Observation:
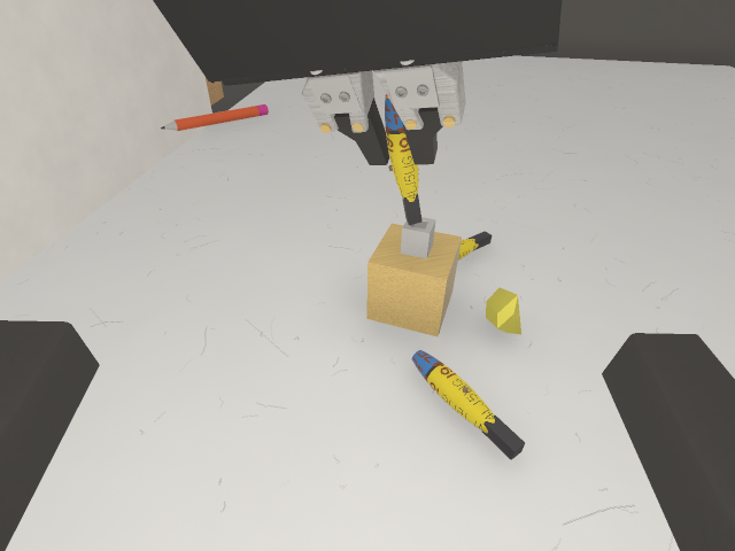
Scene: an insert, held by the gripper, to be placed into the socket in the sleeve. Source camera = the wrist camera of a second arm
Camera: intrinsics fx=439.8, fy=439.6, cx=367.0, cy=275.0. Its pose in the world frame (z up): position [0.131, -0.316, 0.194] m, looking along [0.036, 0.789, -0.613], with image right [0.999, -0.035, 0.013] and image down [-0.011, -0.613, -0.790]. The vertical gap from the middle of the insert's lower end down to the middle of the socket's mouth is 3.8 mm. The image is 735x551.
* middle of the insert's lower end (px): [413, 220]
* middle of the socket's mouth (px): [419, 223]
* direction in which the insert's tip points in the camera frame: [0.20, 0.73, 0.65]
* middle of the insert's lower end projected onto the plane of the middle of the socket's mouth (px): [413, 226]
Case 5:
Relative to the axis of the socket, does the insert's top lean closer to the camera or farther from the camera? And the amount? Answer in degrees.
closer, 6 deg
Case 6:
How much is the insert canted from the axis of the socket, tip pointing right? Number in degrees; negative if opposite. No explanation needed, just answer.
+12
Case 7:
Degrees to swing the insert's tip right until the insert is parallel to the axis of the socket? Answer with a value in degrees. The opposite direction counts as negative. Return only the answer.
-12
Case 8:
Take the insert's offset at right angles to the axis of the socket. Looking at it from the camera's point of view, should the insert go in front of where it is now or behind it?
behind
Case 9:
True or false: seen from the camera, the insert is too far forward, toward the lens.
True
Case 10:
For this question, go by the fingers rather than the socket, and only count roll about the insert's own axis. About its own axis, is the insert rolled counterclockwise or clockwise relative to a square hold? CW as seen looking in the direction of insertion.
counterclockwise
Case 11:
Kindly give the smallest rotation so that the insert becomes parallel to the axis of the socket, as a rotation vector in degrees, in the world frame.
[-4, 13, 0]
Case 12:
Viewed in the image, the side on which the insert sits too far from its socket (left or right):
Left
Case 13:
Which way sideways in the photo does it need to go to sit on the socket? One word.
right
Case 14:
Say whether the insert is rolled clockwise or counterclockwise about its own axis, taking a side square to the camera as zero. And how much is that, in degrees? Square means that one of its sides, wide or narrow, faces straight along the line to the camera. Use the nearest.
Hard to tell from this view: probably between 4 deg counterclockwise and 42 deg counterclockwise. I'd look again from closer, or from another side.
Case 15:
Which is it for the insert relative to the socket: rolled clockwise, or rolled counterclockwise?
counterclockwise
